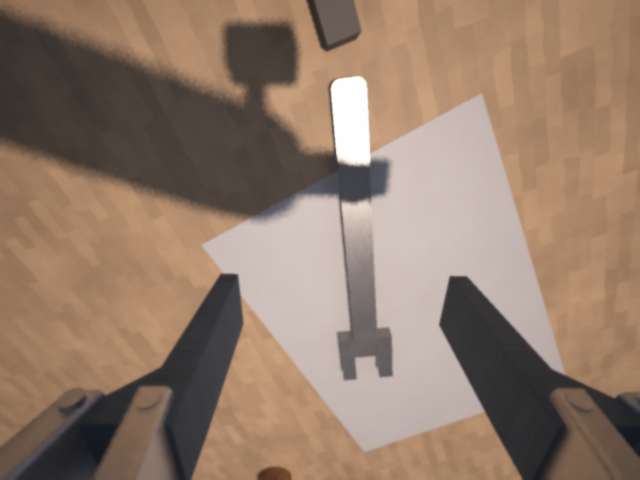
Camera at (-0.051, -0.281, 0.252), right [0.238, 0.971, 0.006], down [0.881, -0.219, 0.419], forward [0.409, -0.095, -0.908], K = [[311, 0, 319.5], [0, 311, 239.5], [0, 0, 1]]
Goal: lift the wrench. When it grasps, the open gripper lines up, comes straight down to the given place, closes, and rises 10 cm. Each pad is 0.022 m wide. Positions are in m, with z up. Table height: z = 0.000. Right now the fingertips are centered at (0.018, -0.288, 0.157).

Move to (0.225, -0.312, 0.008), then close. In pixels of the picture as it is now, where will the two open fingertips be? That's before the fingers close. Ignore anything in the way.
(316, 376) and (385, 376)

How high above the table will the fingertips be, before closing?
0.008 m

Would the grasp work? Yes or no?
No
